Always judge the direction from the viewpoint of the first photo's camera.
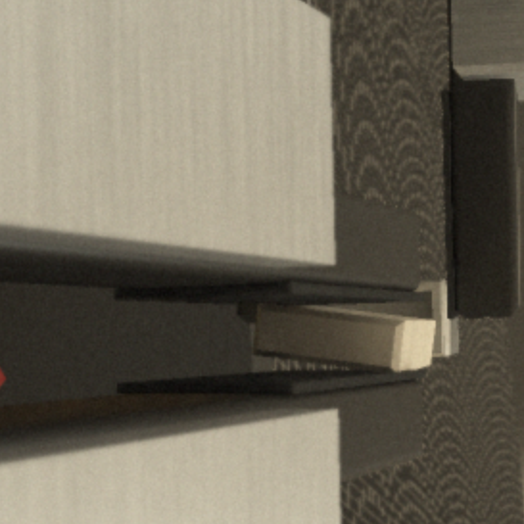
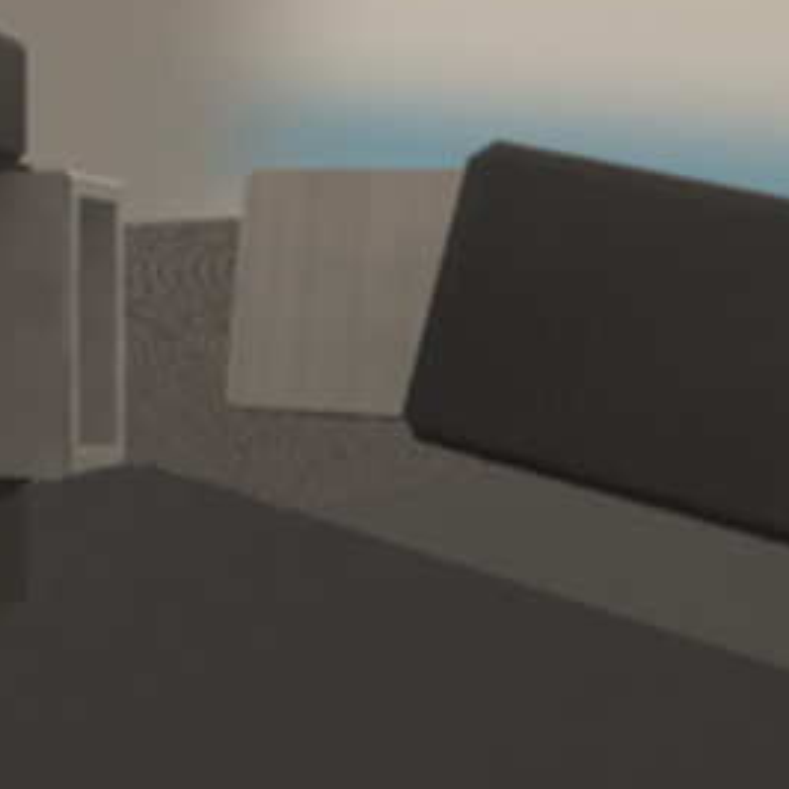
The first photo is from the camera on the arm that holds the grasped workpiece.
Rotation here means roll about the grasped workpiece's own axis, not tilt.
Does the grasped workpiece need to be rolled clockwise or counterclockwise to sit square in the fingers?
Counterclockwise

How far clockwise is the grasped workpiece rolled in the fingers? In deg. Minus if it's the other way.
+8.4
